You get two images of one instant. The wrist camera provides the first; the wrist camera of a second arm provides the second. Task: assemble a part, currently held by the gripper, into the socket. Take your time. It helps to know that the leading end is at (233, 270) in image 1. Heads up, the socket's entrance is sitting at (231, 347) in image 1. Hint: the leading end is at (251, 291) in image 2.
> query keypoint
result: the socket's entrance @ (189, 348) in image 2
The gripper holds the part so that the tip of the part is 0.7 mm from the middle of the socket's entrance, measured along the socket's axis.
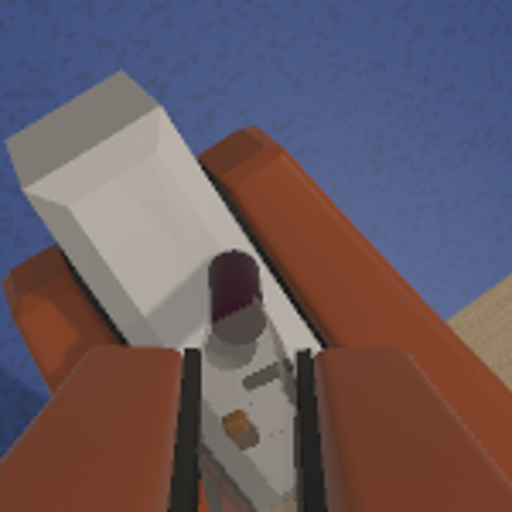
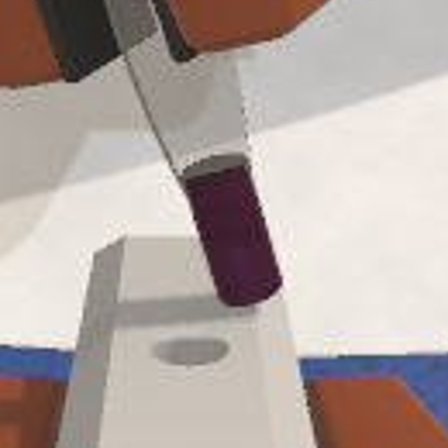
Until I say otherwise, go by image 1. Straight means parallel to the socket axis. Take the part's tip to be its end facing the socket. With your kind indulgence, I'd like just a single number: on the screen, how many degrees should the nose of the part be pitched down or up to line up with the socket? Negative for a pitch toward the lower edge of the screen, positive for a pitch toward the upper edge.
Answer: -9°

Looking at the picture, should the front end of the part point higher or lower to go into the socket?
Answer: lower

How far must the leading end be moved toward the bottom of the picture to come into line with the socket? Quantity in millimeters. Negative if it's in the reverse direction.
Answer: 6.7

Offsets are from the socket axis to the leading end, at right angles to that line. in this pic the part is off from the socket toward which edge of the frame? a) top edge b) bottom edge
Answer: a

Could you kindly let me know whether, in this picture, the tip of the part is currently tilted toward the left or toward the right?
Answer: The tip is tilted toward the right.

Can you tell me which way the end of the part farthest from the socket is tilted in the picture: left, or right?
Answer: Left
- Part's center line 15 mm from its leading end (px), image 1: (244, 378)
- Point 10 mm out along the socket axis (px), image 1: (270, 399)
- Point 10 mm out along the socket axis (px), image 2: (189, 170)
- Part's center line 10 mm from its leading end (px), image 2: (203, 132)
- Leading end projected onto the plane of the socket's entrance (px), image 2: (250, 303)
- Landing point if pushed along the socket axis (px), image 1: (230, 267)

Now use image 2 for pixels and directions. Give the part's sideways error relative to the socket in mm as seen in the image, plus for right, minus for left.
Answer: +3.2 mm

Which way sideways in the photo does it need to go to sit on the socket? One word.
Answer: left

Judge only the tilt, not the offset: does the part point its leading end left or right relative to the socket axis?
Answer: Right

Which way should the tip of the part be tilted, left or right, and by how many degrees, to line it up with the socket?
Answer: Left, 16 degrees
